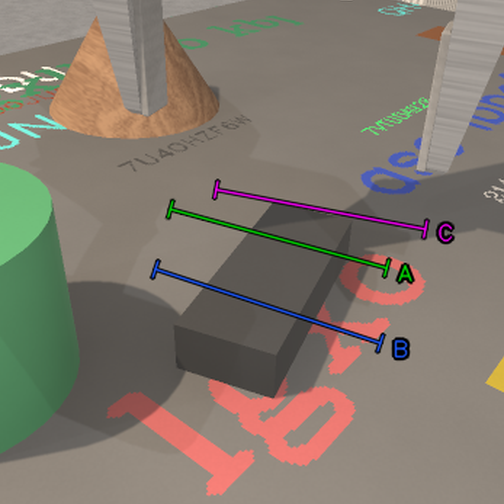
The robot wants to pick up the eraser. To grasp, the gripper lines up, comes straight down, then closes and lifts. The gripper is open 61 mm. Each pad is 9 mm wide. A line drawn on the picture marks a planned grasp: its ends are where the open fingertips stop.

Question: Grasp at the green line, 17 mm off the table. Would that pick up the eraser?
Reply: No.
